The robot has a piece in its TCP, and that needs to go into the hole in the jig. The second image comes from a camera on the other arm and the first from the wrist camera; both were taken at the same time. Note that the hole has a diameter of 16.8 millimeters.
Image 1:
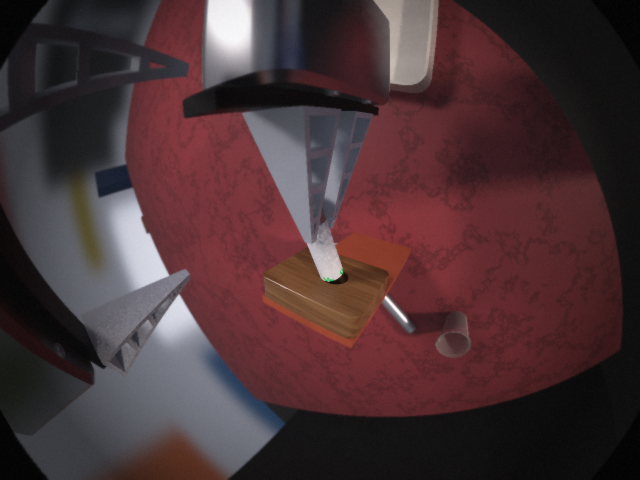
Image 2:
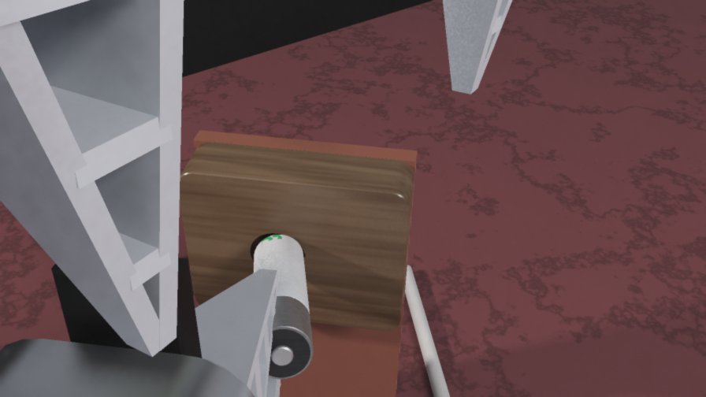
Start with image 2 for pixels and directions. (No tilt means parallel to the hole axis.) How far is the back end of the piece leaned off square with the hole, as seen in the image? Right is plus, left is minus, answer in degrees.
9°
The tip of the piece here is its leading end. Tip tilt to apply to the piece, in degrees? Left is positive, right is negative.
-9°
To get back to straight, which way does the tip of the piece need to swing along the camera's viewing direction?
Toward the camera
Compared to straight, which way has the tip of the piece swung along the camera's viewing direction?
Away from the camera
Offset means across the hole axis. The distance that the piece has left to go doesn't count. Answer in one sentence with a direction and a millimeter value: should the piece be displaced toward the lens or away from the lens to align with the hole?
It should be displaced 3 mm away from the lens.
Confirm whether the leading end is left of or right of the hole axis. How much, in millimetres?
0 mm
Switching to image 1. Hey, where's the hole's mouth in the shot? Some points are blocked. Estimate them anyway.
(335, 276)
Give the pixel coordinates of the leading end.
(331, 273)
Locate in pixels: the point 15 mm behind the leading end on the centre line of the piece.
(324, 253)
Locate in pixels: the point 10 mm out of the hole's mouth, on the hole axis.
(336, 262)
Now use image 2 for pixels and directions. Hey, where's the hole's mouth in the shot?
(277, 255)
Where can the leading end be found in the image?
(278, 256)
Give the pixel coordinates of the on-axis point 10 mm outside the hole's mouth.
(269, 278)
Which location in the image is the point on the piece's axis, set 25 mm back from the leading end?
(280, 299)
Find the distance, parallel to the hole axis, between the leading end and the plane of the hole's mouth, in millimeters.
3 mm
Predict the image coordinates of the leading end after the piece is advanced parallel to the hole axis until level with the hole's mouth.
(281, 249)
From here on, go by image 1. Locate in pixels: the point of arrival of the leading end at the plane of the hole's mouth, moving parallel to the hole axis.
(331, 277)
